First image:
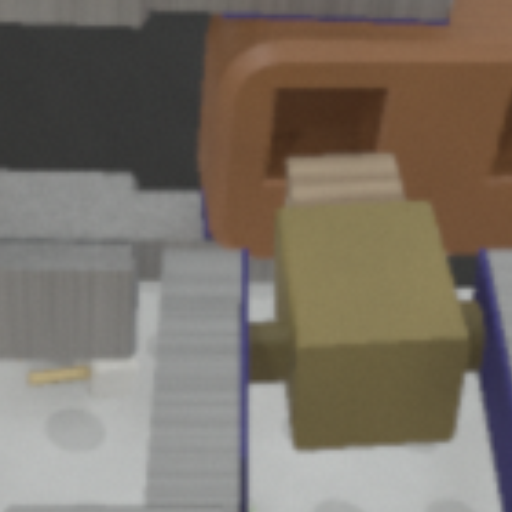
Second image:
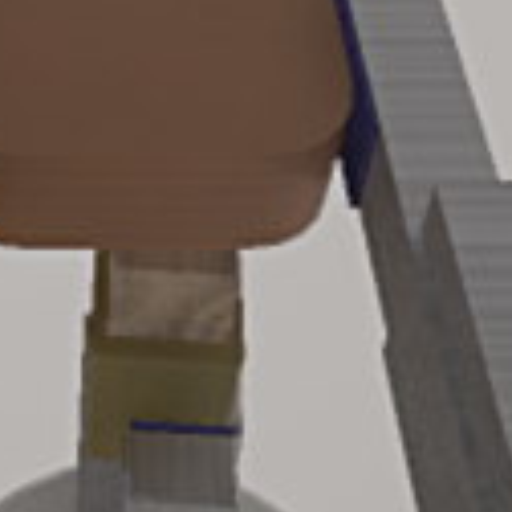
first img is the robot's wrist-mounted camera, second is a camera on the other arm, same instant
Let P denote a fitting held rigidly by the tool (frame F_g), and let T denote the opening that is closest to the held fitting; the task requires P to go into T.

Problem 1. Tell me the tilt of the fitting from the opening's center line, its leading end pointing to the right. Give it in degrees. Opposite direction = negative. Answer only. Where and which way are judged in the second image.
0

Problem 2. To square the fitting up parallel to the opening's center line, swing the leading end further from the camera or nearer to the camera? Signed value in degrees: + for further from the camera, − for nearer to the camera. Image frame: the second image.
-3

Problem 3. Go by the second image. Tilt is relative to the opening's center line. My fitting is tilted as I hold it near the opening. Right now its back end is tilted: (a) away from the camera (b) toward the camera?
b

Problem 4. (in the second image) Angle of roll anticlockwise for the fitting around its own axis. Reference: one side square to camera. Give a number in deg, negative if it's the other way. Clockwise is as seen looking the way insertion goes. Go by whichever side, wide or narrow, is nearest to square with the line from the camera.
-7

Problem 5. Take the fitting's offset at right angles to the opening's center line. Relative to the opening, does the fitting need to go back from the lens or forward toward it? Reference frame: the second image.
Back from the lens, 0.9 mm.

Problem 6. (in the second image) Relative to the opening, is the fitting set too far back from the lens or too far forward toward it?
Too far forward toward the lens, 0.9 mm.

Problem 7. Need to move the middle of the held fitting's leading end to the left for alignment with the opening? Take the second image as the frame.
Yes

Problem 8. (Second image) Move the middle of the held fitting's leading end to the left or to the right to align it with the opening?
Left
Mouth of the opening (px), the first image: (326,137)
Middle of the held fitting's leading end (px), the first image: (337,195)
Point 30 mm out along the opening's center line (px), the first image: (370,290)
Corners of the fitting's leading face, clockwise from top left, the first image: (289,157), (389,153), (382,230), (287,235)
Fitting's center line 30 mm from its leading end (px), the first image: (373,369)
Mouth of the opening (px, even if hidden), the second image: (173,132)
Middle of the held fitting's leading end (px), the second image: (176,223)
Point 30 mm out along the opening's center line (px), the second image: (151,295)
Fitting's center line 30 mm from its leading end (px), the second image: (156,376)
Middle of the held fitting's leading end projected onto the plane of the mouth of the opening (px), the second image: (188,142)
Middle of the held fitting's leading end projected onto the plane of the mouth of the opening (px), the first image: (318,129)
